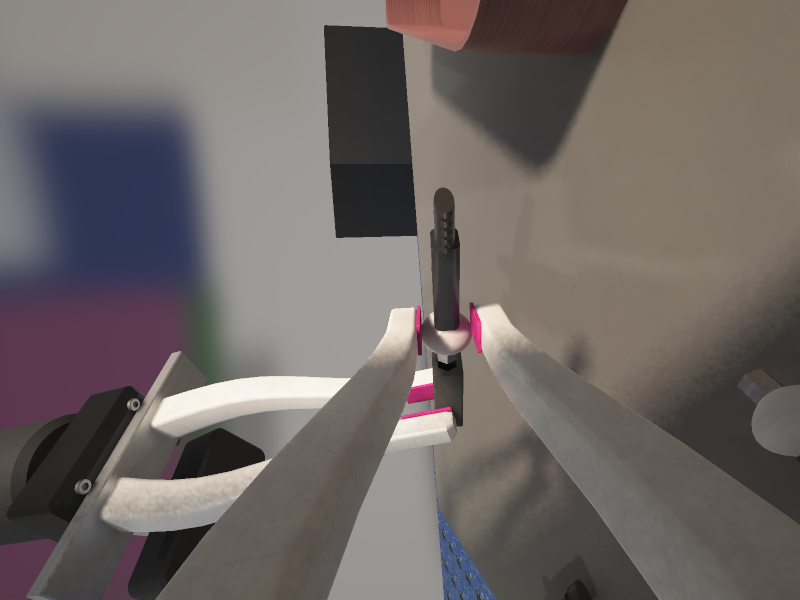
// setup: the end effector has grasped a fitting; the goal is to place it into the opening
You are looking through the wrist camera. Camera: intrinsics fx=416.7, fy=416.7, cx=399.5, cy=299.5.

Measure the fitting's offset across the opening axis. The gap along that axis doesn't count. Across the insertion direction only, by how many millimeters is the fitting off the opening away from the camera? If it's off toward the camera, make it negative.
-2.0 mm
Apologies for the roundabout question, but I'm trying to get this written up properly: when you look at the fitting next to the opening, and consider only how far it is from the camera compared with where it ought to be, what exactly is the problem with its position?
It's too close to the camera
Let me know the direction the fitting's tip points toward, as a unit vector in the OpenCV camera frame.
[0.08, 0.77, 0.64]
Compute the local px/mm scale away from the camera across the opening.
2.5
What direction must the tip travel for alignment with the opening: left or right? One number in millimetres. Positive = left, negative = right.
-0.1
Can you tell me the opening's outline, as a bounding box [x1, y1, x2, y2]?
[437, 355, 456, 370]
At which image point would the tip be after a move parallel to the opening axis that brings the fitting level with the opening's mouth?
(447, 368)
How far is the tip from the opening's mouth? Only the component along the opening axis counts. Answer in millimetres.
5.0 mm
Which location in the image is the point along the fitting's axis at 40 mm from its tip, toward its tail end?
(444, 237)
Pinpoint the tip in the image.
(446, 356)
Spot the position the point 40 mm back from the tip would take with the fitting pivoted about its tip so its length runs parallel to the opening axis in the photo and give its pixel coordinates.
(443, 236)
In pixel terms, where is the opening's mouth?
(447, 363)
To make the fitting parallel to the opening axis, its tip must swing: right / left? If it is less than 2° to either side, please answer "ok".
ok
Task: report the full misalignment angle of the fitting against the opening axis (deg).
1°
